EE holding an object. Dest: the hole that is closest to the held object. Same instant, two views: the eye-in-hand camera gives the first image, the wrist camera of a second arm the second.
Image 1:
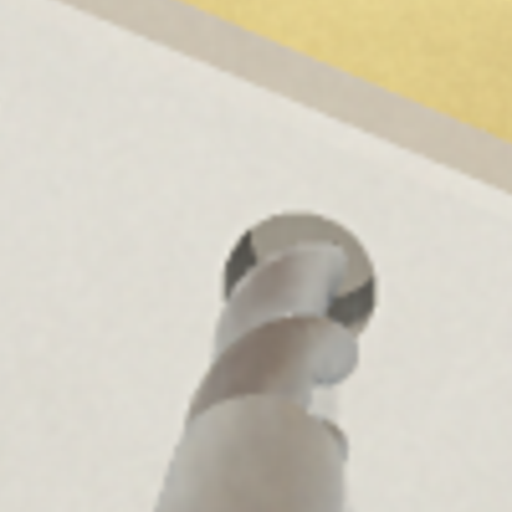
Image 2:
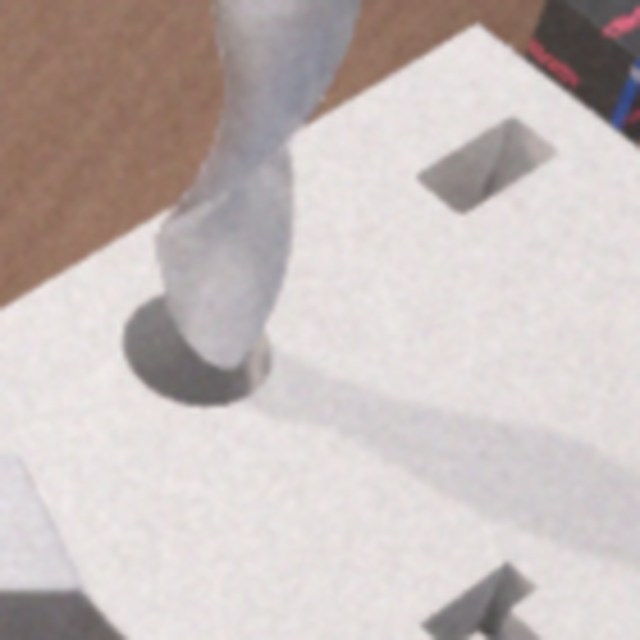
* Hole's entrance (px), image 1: [299, 288]
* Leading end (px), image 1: [297, 297]
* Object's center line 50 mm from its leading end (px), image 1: [268, 429]
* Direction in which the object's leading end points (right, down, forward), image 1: [-0.03, -0.26, 0.97]
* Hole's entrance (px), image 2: [197, 348]
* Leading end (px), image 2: [204, 320]
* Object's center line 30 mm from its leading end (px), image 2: [258, 98]
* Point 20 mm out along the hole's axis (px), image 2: [231, 213]
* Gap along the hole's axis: 4.1 mm
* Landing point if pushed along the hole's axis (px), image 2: [197, 347]
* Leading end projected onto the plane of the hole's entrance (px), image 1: [300, 288]
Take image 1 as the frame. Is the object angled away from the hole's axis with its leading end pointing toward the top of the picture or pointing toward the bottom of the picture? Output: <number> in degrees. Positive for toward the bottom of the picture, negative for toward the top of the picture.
1
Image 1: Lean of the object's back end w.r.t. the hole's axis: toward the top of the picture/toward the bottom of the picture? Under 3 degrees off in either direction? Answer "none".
none
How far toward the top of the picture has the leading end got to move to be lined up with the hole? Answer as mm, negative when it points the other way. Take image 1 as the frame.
0.0
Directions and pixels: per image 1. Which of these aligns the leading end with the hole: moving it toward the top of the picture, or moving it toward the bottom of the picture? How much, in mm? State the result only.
0.0 mm
